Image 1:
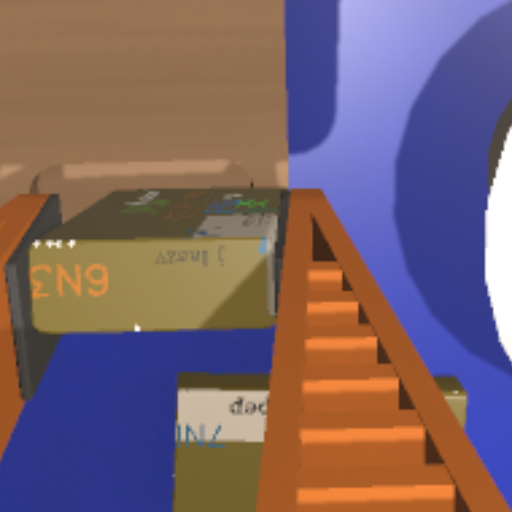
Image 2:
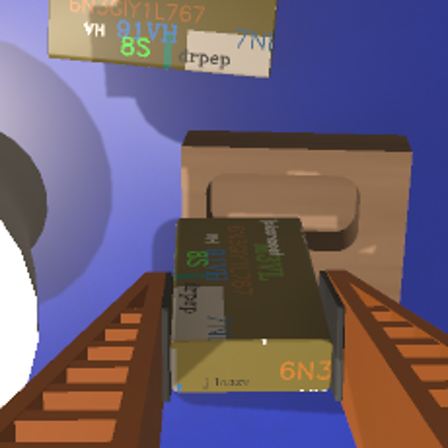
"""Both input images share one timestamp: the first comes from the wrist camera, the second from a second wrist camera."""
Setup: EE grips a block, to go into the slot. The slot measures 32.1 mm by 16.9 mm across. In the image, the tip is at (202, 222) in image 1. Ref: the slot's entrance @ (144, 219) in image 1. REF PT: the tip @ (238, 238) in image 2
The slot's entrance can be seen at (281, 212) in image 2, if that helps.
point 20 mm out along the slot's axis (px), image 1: (138, 248)
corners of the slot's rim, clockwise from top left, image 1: (26, 165), (252, 158), (256, 270), (34, 280)
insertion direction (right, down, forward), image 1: [-0.17, -0.21, 0.96]
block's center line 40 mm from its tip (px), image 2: (249, 345)
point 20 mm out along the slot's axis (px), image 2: (279, 249)
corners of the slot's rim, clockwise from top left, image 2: (205, 172), (361, 176), (356, 252), (206, 246)
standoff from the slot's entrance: 11.8 mm
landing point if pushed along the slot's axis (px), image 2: (242, 218)
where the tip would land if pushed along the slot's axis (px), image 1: (201, 206)
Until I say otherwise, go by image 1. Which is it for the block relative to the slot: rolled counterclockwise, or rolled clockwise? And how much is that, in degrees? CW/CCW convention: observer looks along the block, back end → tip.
0°
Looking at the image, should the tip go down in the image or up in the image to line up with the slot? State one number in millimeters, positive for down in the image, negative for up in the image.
1.6
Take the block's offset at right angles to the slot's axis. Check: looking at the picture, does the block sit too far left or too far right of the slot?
Too far right
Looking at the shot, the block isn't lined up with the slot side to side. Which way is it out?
Right
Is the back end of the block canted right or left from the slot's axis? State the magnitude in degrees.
left, 6°
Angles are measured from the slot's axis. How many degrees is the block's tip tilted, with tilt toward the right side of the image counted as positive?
6°
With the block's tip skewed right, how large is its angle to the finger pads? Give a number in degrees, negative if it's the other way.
0
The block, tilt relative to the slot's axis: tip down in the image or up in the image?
down
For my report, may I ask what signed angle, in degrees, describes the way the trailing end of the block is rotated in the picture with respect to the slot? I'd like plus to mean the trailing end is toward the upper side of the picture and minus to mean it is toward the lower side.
+3°
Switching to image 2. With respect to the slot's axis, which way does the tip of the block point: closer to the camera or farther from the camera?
closer
